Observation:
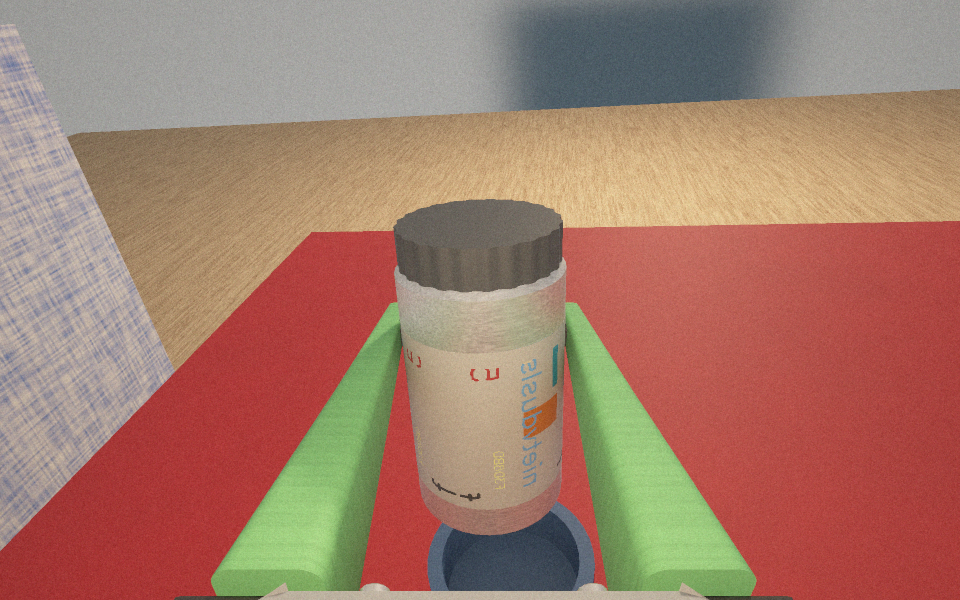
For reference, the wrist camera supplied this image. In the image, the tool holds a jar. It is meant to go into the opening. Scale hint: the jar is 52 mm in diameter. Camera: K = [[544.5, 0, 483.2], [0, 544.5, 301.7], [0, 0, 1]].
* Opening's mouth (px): [510, 556]
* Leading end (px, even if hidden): [490, 482]
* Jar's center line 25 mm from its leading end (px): [488, 428]
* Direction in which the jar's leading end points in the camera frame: [0.04, 0.90, 0.43]
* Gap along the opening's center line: 38.6 mm
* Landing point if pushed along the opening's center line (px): [497, 547]

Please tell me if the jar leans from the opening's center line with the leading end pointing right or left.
Left

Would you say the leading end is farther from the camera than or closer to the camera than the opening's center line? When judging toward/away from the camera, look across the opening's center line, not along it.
Farther

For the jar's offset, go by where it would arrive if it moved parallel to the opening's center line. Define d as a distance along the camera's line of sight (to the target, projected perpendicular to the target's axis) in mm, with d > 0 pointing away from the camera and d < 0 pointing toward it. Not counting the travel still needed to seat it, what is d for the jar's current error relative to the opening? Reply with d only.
4.5

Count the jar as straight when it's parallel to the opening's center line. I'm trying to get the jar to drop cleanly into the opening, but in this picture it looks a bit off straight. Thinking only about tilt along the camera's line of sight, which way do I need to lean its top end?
Toward the camera

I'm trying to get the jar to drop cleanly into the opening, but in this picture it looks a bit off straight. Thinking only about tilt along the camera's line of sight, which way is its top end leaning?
Away from the camera

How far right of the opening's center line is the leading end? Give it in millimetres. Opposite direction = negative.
-4.9

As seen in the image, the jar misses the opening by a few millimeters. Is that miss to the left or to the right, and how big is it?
To the left, 4.9 mm
